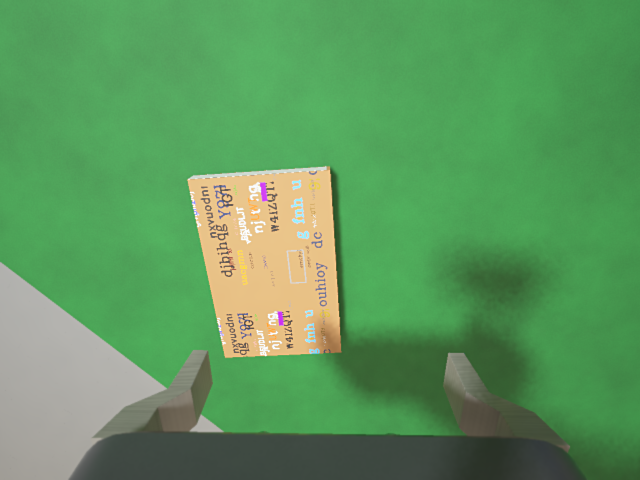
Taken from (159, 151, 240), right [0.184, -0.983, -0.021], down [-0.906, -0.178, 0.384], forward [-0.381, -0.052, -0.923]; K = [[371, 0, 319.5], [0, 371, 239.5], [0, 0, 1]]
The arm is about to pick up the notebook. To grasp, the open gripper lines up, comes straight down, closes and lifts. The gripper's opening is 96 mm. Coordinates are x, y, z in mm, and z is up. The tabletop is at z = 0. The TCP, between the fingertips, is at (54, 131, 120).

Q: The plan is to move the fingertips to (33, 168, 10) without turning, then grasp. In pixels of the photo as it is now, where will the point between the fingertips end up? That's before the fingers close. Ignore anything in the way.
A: (270, 272)

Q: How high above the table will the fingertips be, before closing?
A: 10 mm

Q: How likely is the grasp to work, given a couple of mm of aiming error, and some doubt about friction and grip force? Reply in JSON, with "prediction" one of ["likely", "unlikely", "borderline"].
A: {"prediction": "borderline"}
